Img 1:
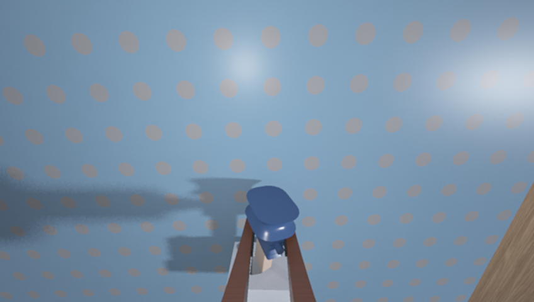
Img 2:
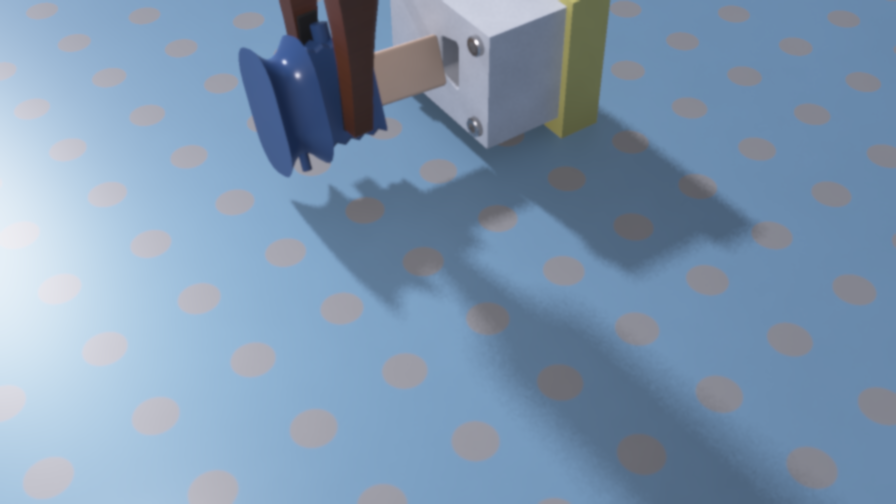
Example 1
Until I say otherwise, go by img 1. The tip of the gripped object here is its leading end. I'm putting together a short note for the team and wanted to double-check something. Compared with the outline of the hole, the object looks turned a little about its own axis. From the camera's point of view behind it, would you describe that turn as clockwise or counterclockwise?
Counterclockwise
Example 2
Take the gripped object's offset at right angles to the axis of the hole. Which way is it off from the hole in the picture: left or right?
Right
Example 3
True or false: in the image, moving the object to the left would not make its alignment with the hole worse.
True
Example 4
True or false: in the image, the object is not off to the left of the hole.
True
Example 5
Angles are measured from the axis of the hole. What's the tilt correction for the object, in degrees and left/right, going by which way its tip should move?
4° right
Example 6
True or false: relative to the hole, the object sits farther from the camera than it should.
True
